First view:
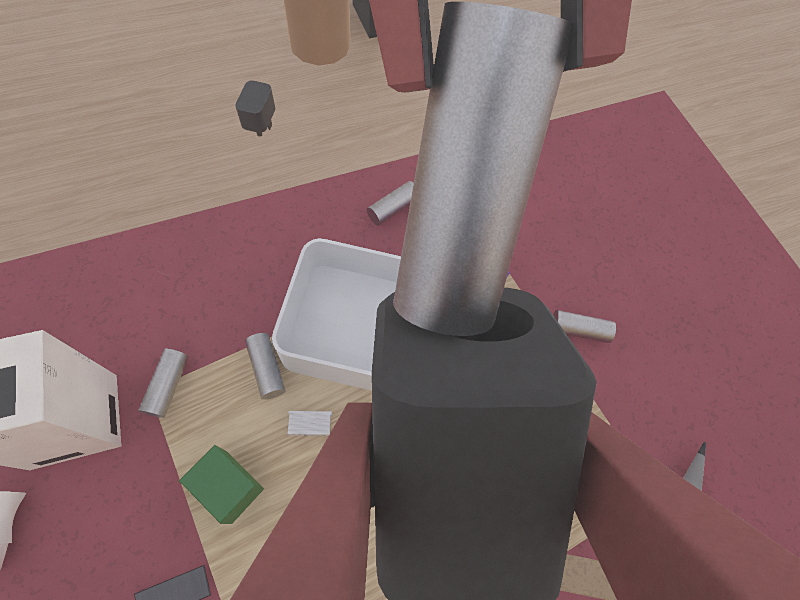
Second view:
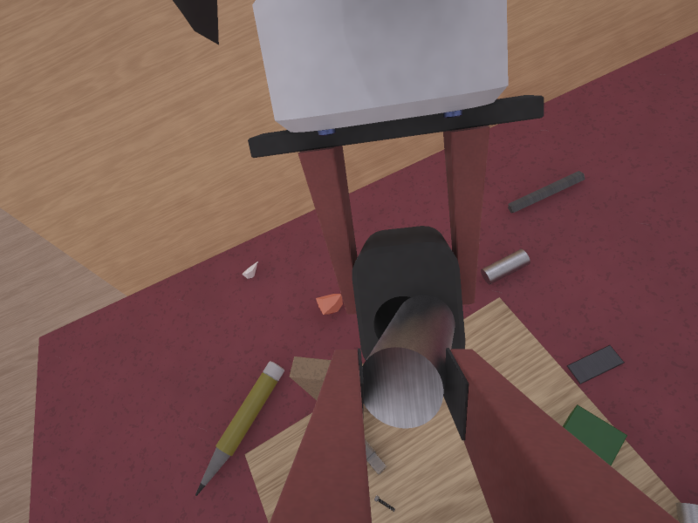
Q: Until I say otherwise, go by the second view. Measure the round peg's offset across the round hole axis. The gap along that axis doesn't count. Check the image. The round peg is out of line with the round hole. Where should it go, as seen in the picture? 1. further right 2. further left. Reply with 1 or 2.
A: 2

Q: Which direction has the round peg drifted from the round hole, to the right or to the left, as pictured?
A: It has drifted to the right.

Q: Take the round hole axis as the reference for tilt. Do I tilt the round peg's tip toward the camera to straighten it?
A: Yes.

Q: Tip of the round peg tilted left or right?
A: Right

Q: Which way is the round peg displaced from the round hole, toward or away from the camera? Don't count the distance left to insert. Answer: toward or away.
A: toward

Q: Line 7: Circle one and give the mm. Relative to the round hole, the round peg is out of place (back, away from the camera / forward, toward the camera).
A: Forward, toward the camera, 0.7 mm

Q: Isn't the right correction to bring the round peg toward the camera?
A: No
